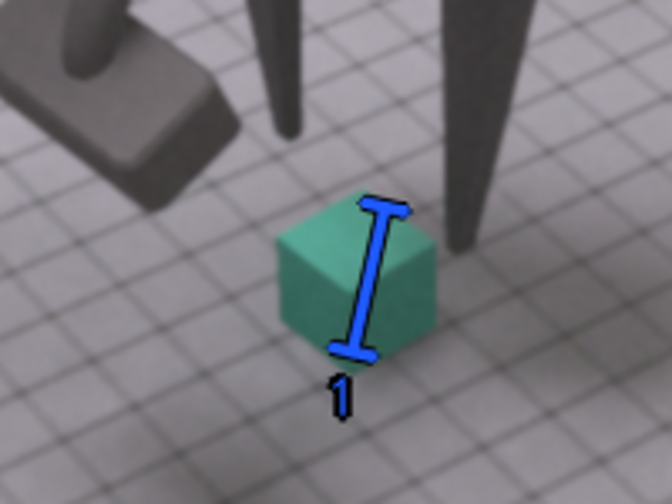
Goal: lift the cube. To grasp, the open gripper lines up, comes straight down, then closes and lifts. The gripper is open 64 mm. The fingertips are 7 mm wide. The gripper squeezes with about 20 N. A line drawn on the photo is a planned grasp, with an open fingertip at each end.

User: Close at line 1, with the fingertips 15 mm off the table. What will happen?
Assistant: It's held firmly, and lifts cleanly.
